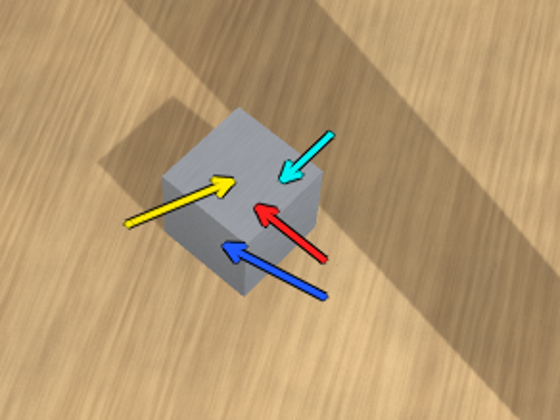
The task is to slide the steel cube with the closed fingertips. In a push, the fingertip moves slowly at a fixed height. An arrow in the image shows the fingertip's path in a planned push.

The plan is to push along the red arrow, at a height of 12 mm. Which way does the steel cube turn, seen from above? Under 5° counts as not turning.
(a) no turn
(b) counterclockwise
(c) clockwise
b
